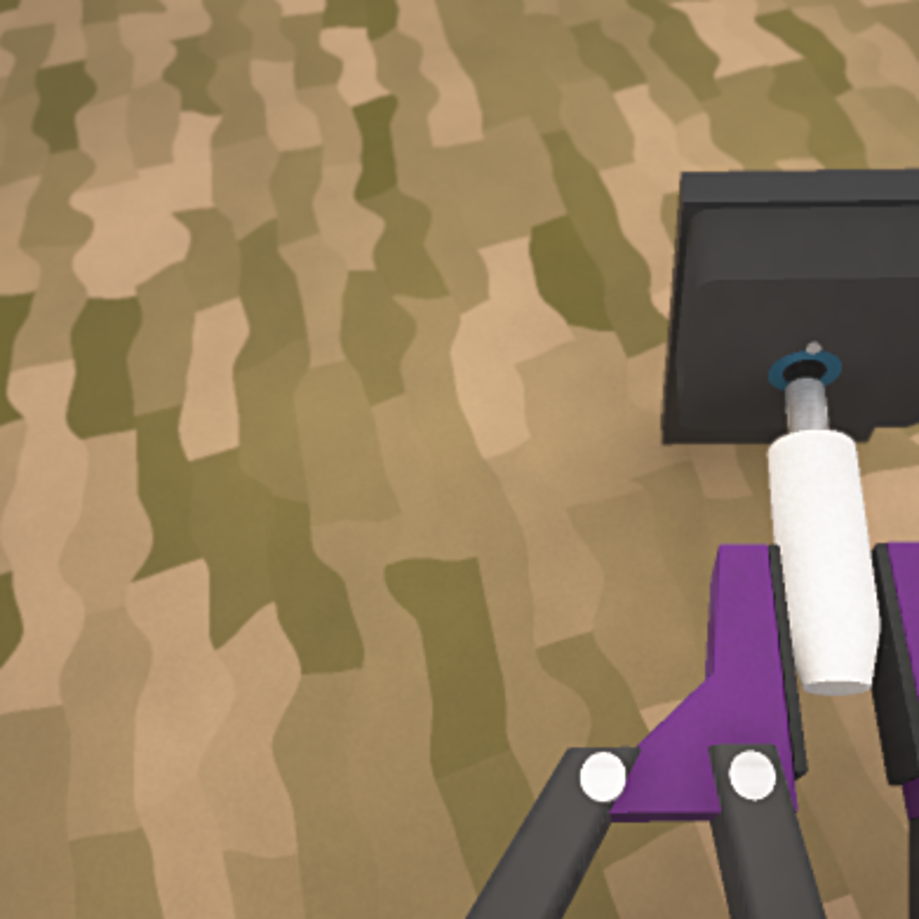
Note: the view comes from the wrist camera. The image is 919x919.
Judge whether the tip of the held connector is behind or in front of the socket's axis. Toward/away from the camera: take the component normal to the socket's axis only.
behind
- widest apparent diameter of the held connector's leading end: 27 px
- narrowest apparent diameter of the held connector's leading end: 15 px
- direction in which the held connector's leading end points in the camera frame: [0.04, -0.86, 0.52]
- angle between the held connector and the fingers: 3°
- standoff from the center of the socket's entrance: 1 mm

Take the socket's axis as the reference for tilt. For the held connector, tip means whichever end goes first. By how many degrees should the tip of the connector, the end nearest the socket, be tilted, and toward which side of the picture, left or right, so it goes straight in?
3° to the left

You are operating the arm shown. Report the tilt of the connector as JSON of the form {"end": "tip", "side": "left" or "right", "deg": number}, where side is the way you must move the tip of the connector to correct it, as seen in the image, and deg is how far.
{"end": "tip", "side": "left", "deg": 3}
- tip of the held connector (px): (803, 384)
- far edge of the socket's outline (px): (806, 383)
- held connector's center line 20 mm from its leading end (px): (817, 512)
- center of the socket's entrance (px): (804, 371)
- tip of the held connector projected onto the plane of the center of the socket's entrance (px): (802, 378)
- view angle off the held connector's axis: 56°
